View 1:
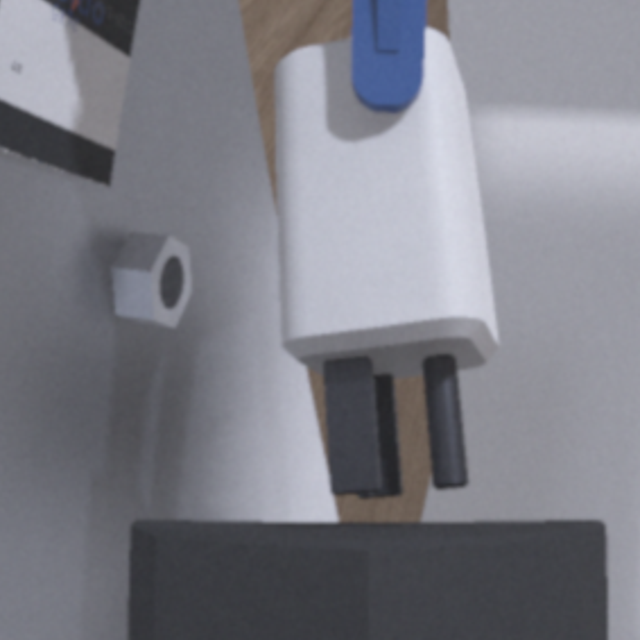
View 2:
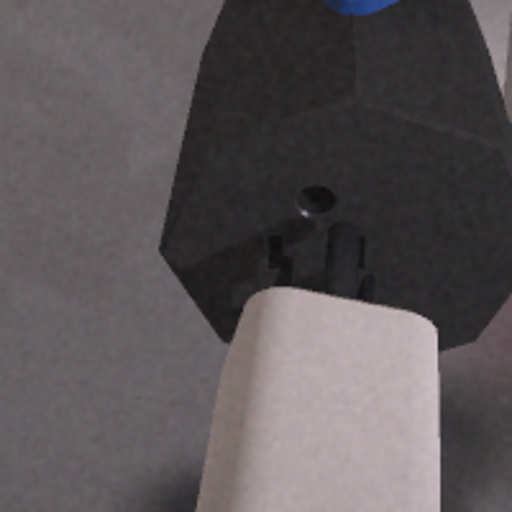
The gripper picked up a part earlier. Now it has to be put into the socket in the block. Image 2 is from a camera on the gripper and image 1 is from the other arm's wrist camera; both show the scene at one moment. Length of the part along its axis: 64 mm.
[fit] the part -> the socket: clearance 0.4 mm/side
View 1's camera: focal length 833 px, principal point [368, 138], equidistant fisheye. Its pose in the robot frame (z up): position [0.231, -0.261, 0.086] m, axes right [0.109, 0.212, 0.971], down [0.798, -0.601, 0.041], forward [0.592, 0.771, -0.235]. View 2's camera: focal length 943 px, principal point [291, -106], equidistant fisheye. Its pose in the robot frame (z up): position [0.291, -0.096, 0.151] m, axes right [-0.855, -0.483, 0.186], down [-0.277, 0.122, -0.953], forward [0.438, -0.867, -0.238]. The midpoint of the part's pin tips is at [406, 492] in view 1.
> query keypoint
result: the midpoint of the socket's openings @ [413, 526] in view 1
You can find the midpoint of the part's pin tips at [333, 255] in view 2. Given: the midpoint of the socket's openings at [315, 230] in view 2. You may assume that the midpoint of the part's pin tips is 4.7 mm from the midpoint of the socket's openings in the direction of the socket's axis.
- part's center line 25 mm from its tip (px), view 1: [392, 312]
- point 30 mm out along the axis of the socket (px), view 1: [410, 312]
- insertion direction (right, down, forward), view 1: [0.00, 0.91, -0.42]
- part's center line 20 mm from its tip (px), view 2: [325, 360]
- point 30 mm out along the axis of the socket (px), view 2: [312, 380]
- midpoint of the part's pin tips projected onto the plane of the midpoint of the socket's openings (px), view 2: [333, 235]
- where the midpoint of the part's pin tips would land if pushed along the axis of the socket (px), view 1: [407, 527]
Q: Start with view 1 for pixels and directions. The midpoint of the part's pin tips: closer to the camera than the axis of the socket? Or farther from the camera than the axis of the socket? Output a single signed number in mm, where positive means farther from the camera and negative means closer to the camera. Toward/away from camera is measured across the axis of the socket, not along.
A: -2.8
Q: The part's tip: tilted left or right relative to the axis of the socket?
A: right
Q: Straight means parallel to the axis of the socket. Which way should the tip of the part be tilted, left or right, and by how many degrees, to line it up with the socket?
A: Left, 4.0 degrees
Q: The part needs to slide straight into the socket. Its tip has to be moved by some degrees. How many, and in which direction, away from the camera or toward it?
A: 3.1 degrees, away from the camera.
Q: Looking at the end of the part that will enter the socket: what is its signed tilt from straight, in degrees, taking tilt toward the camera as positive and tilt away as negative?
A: 3.1°
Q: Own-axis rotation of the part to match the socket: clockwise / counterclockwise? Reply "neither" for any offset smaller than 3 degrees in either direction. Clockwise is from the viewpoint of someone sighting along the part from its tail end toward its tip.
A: counterclockwise
